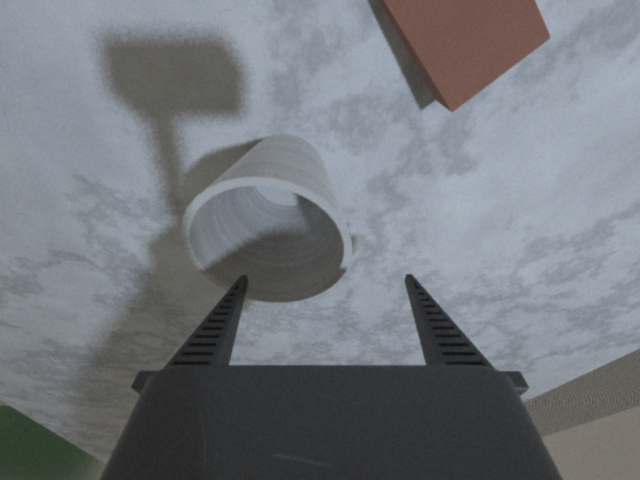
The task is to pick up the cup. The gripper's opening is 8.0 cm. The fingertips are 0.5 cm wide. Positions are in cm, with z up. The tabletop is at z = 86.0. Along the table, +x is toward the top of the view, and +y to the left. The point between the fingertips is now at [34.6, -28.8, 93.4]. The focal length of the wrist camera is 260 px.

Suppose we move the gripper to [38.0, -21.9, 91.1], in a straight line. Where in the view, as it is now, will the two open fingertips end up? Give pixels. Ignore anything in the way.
[106, 196] and [267, 193]

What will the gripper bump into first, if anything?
The cup

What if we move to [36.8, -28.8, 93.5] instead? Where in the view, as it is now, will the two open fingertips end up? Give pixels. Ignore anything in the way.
[238, 247] and [416, 246]

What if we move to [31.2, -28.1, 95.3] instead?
[237, 344] and [386, 344]

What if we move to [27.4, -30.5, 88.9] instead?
[296, 293] and [393, 293]

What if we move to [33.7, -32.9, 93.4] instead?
[327, 289] and [479, 289]
